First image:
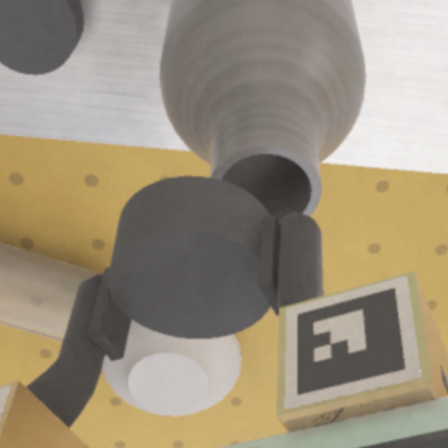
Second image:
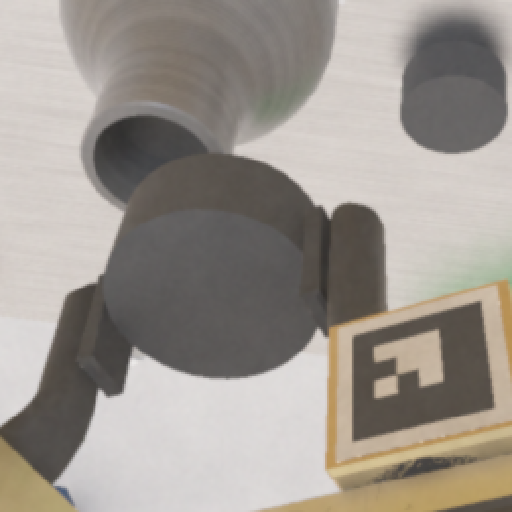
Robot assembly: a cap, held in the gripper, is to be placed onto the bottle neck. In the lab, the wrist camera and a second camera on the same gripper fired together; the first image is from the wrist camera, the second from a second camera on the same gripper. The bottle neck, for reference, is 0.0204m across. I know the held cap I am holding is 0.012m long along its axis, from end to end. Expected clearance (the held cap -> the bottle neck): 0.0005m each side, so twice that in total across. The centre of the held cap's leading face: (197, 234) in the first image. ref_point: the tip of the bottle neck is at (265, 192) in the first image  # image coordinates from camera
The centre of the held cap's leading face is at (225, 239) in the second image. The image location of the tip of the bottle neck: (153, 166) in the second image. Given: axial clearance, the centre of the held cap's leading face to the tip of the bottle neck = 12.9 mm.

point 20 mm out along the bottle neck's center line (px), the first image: (267, 267)
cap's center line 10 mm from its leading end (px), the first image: (193, 279)
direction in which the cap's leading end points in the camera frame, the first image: [-0.01, -0.77, 0.64]
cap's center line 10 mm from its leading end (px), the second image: (215, 288)
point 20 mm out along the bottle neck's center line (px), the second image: (123, 266)
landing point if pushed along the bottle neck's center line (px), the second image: (238, 177)
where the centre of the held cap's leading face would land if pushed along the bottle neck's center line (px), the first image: (201, 187)
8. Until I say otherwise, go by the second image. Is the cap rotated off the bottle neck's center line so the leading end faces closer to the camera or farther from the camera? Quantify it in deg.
farther, 5°
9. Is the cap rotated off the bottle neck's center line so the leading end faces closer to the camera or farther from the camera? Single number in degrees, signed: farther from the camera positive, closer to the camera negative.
5
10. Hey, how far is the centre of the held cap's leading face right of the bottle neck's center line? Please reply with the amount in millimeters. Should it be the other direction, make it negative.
11
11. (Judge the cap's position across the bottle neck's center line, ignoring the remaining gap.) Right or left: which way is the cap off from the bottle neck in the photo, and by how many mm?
Right, 11 mm
